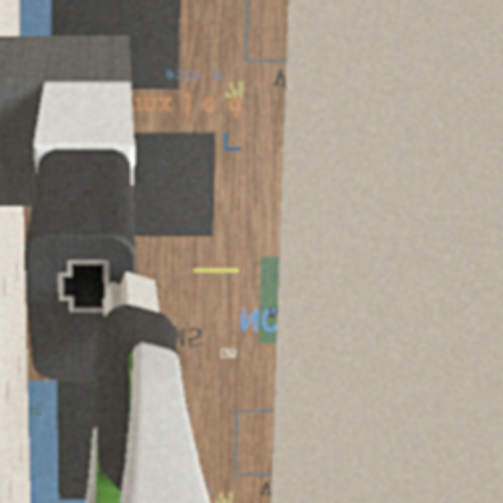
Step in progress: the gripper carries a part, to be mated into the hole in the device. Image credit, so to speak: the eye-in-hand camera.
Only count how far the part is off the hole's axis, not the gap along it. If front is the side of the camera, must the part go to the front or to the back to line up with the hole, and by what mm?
To the back, 1.1 mm.
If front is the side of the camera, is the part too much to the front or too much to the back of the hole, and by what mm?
Too much to the front, 1.1 mm.
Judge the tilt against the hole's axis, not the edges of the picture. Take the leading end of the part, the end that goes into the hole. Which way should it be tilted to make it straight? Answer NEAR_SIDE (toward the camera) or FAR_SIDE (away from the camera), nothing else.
NEAR_SIDE
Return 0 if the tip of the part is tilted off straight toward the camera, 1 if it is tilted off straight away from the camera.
1
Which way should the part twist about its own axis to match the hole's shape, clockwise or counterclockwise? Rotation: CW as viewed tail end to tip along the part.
Counterclockwise
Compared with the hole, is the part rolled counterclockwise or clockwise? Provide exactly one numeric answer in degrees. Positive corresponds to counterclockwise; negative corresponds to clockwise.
-19
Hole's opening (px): (88,286)
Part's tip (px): (131,297)
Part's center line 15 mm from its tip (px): (134,335)
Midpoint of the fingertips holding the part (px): (133,390)
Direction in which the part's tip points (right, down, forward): [-0.04, -0.52, 0.85]
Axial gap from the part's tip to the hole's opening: 5.9 mm
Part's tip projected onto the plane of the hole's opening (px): (130,282)
